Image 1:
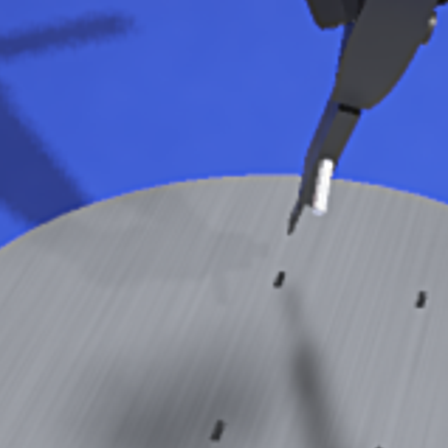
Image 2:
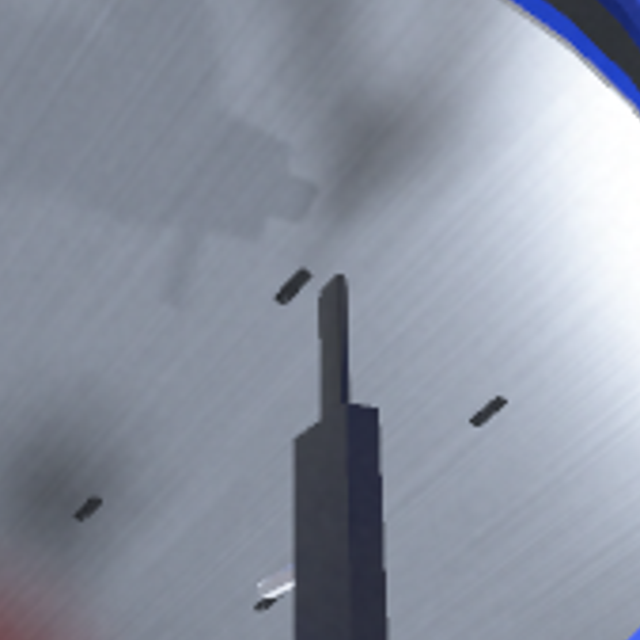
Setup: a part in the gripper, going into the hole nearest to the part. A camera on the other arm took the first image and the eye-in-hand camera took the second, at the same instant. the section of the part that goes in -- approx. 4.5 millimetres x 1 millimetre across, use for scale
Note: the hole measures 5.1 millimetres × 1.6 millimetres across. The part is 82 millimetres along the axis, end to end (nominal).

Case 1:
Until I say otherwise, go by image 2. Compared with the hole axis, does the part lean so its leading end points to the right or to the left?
left

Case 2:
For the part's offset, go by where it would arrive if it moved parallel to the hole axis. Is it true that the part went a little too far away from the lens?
No

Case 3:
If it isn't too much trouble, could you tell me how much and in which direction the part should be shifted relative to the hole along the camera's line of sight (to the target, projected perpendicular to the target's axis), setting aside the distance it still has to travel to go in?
6.1 mm away from the camera

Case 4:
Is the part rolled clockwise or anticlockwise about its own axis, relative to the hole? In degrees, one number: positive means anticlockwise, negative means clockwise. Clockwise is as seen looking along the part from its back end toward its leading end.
8

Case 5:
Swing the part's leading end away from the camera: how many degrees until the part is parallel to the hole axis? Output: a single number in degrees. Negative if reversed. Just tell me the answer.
25

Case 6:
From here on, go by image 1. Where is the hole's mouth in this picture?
(279, 279)

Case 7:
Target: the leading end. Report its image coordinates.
(289, 227)

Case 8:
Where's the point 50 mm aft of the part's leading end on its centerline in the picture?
(377, 31)

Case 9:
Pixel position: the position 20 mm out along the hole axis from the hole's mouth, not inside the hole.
(281, 183)

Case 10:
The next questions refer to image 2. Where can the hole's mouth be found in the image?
(293, 286)

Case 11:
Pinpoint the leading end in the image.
(332, 282)

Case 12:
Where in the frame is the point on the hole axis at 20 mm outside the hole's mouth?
(277, 424)

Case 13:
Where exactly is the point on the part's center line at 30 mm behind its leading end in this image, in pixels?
(338, 591)

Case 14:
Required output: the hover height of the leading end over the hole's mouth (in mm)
6.5 mm

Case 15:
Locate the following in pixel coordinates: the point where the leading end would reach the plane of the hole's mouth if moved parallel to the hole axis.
(336, 240)

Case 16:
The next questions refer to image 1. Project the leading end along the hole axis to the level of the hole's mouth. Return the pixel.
(289, 257)
